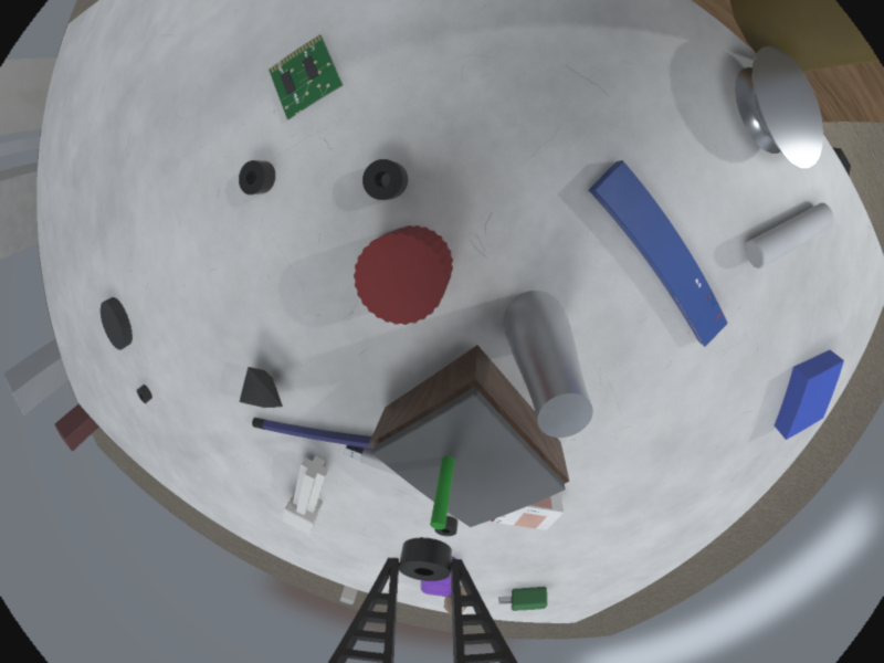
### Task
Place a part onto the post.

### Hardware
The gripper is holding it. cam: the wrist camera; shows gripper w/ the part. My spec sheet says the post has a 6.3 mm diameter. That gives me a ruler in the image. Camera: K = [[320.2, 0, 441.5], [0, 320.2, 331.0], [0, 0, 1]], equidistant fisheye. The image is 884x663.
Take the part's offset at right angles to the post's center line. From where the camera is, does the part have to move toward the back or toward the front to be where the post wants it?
back
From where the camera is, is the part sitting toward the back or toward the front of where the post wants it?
front
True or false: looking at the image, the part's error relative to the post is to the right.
False
